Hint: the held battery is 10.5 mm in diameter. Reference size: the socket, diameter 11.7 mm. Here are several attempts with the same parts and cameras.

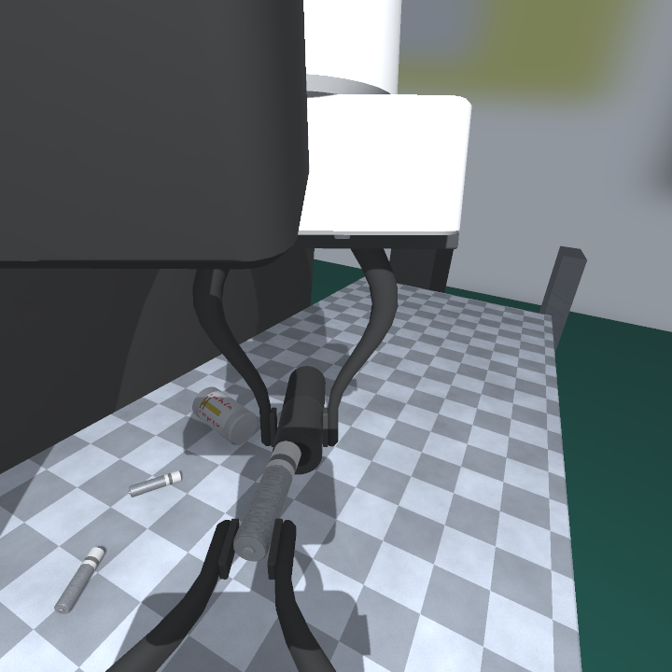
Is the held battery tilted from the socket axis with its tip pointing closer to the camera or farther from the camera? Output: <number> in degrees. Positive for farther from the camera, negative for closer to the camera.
-2.0
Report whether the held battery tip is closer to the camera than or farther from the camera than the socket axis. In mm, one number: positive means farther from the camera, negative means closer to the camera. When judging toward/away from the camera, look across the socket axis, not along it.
-3.3
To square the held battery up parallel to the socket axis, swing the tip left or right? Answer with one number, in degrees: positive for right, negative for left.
-8.1
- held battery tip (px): [288, 451]

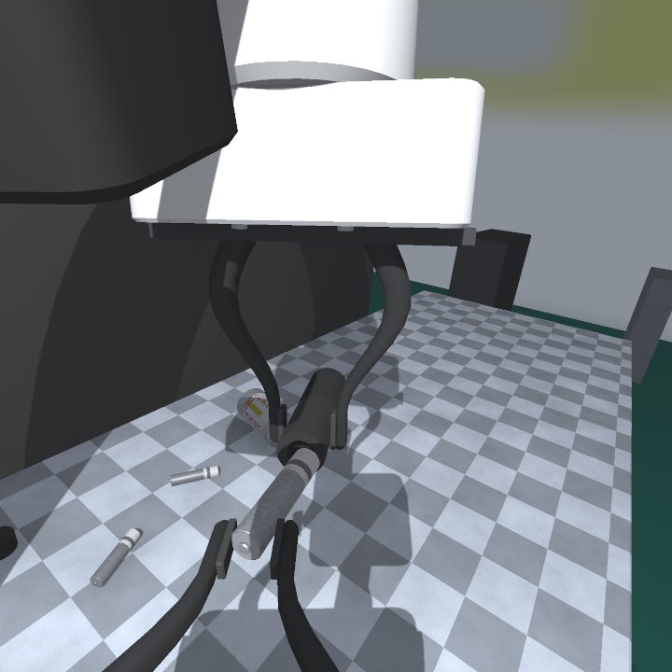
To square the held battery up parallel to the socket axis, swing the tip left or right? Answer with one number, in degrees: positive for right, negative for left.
-10.5
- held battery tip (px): [307, 459]

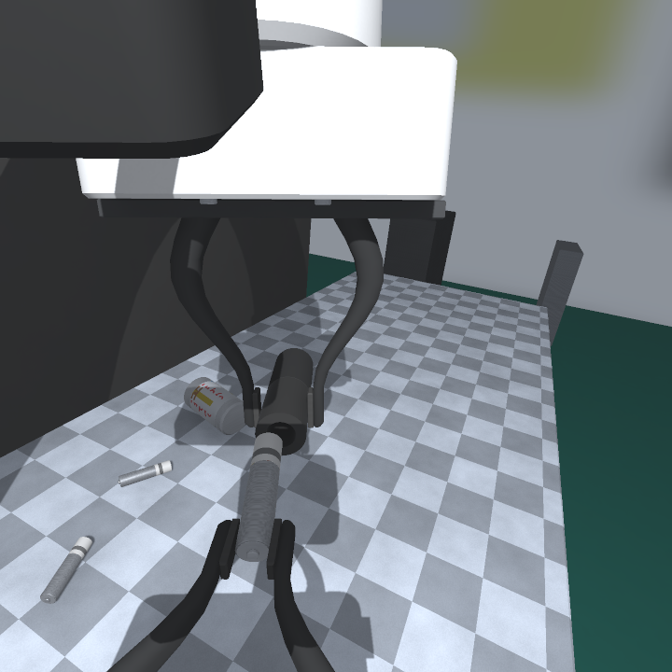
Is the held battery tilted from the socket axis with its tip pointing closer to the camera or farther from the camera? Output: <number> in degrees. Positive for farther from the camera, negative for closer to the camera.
-6.7
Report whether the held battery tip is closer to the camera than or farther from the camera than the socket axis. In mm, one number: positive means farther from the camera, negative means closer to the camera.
2.9
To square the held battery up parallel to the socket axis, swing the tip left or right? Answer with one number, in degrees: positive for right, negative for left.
3.6
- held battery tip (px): [268, 442]

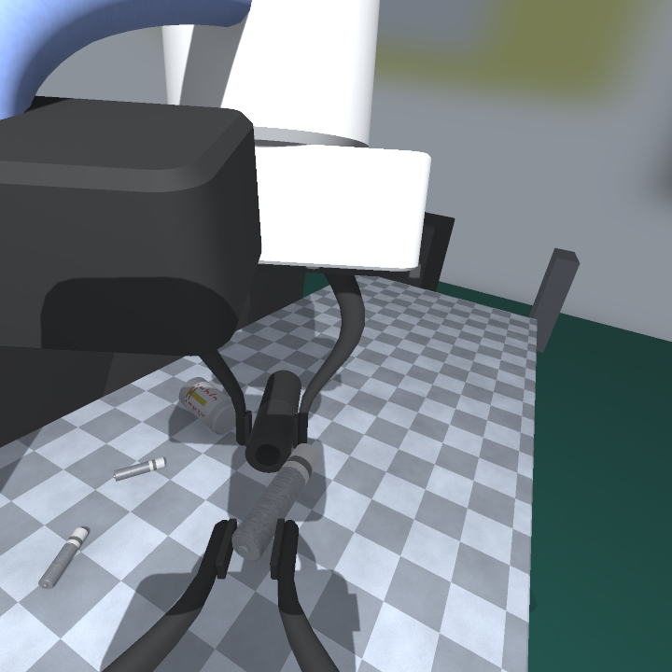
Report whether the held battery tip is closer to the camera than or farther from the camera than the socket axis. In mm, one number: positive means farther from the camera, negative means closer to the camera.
-18.2
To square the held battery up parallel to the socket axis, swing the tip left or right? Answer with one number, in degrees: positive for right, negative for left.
-20.4
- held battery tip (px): [308, 454]

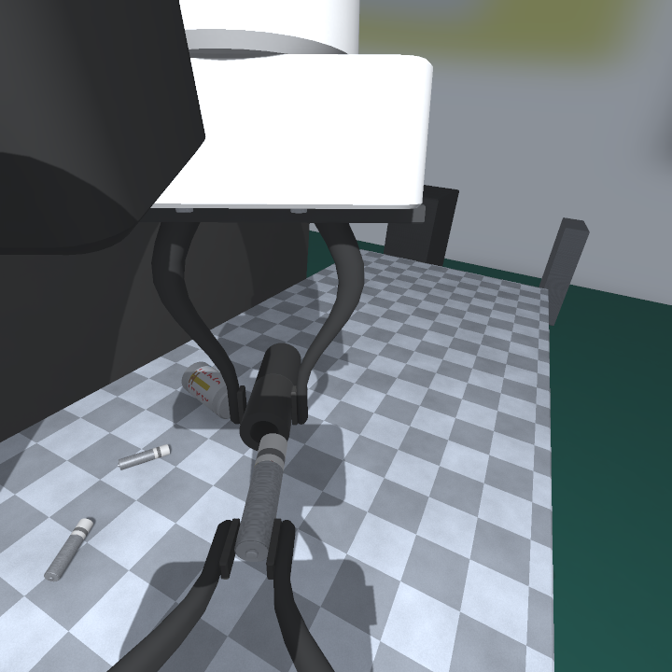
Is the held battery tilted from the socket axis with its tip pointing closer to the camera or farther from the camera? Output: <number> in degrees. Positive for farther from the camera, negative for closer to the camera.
-3.4
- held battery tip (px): [274, 442]

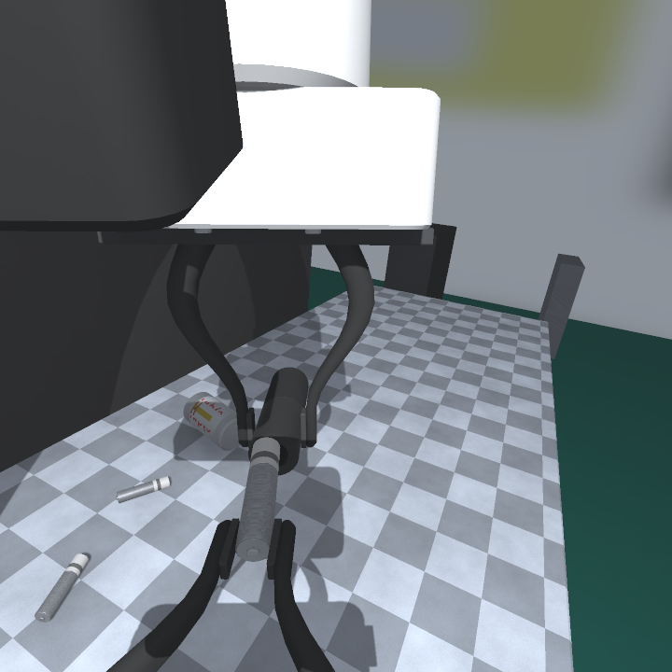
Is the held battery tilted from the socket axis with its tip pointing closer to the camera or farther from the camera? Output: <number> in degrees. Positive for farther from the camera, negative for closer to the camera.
-3.6
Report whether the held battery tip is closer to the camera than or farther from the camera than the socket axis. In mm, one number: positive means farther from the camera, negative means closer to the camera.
-3.4
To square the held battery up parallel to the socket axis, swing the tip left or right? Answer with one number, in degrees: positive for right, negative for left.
5.0
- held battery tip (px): [266, 447]

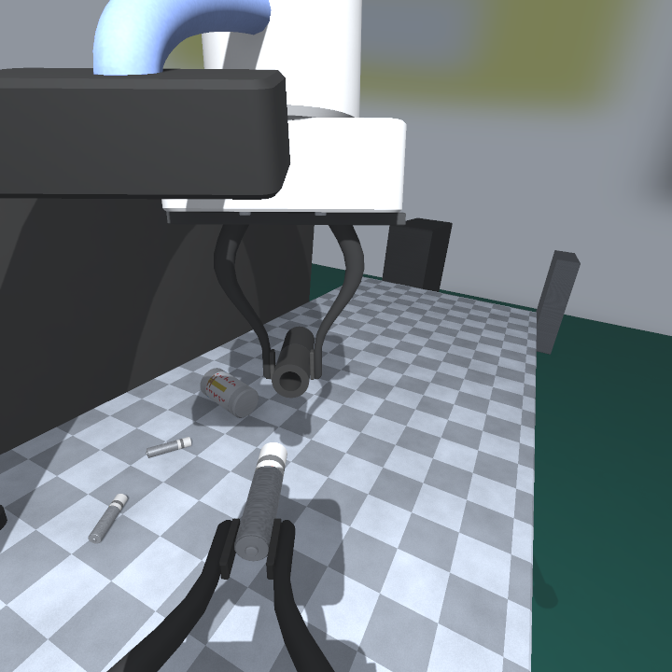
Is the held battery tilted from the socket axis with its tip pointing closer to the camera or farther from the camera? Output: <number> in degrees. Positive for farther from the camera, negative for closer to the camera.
0.0
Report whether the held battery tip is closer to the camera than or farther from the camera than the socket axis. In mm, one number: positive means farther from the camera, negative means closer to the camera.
0.0
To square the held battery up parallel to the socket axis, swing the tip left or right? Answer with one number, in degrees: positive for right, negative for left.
0.0
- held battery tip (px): [274, 452]

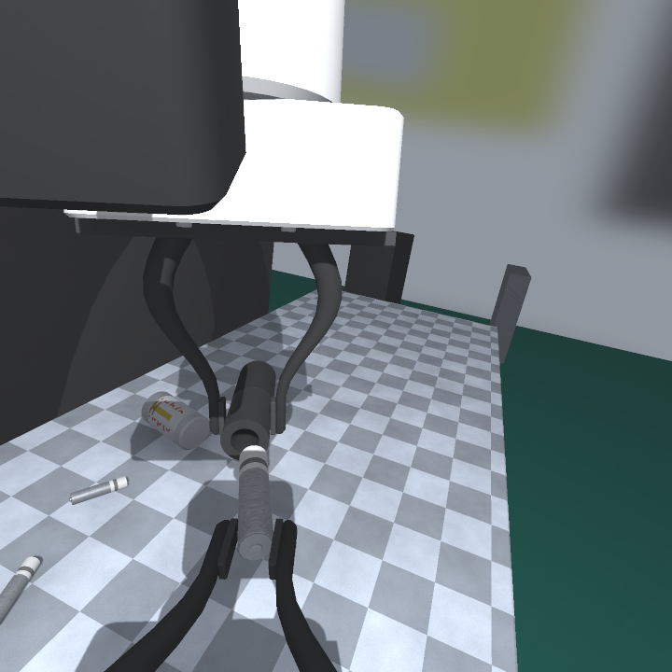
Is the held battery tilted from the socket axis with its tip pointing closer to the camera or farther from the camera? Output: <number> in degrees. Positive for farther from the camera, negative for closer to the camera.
2.5
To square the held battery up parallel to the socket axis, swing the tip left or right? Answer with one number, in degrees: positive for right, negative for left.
6.3
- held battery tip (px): [253, 456]
